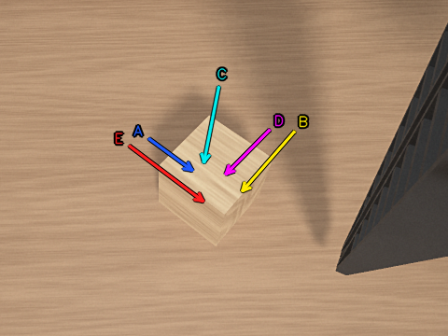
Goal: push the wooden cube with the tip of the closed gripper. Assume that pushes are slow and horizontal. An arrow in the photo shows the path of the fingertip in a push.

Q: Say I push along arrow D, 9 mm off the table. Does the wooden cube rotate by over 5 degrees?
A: No
